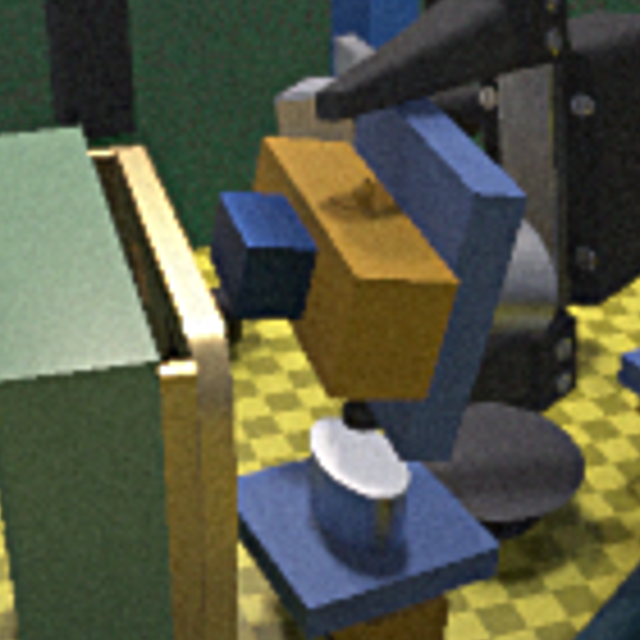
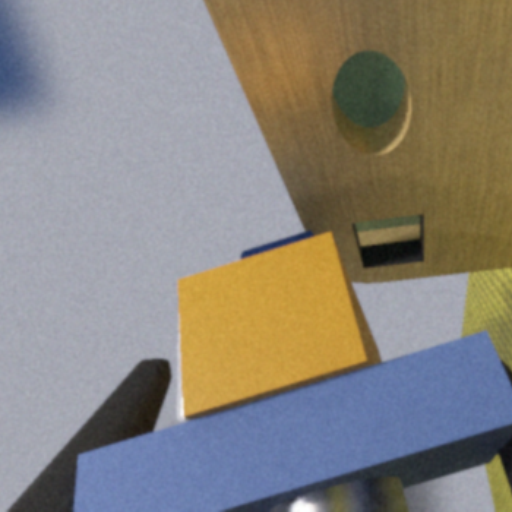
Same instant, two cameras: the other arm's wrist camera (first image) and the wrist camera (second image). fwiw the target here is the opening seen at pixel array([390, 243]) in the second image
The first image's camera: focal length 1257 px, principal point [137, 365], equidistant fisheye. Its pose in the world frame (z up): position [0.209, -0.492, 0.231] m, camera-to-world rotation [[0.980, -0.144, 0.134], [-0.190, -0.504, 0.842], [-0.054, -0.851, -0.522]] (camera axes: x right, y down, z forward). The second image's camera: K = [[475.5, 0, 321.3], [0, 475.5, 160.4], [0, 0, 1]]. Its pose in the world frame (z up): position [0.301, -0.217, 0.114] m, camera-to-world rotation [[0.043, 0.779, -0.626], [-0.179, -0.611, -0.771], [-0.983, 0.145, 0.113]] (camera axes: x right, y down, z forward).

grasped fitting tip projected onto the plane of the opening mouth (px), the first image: [199, 256]
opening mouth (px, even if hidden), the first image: [210, 374]
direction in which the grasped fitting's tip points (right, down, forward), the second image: [-0.22, -0.75, 0.62]
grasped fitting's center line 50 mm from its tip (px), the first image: [483, 266]
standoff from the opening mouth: 4.8 mm
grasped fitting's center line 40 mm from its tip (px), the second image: [339, 501]
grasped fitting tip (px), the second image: [290, 263]
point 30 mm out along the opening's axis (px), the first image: [372, 353]
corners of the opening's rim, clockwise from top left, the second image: [351, 223], [423, 213], [424, 261], [363, 268]
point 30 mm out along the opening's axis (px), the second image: [414, 398]
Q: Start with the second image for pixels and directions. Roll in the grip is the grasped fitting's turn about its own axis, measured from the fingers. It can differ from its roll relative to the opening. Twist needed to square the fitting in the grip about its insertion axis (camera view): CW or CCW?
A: CW
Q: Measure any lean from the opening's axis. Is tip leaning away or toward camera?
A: away
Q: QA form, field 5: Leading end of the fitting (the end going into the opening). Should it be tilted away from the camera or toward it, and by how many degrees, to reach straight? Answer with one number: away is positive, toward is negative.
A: -2°
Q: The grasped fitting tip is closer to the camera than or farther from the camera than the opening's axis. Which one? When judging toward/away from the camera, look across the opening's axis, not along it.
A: closer
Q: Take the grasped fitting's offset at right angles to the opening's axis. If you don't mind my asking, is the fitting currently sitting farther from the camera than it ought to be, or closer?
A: closer
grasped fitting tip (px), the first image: [226, 252]
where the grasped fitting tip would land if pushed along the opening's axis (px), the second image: [290, 242]
